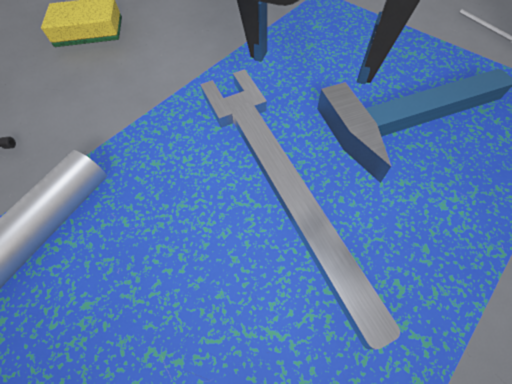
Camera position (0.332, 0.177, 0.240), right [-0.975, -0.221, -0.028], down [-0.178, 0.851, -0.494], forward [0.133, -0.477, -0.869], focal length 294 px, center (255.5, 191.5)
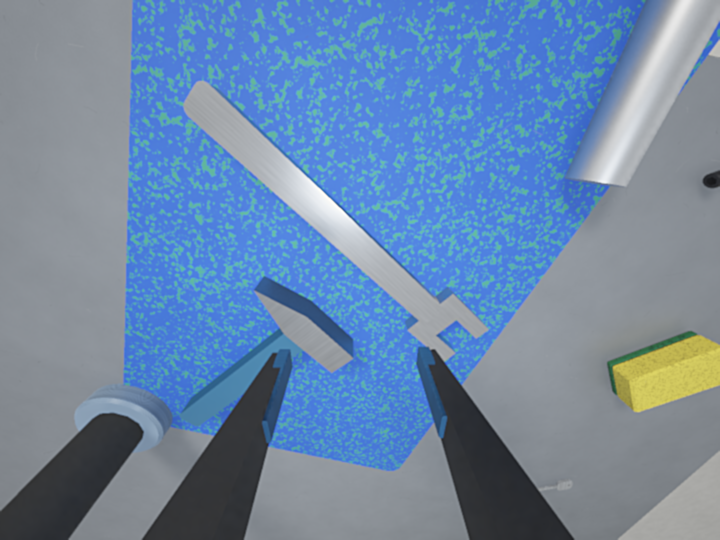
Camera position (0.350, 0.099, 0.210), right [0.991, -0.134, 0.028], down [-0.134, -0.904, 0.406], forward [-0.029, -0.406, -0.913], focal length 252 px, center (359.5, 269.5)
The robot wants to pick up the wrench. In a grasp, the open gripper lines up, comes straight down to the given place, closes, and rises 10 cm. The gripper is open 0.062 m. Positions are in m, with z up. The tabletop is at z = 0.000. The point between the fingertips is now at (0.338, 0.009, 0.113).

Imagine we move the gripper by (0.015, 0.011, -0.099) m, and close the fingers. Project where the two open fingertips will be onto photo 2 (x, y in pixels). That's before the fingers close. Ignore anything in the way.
(331, 259) and (405, 258)

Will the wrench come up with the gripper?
No
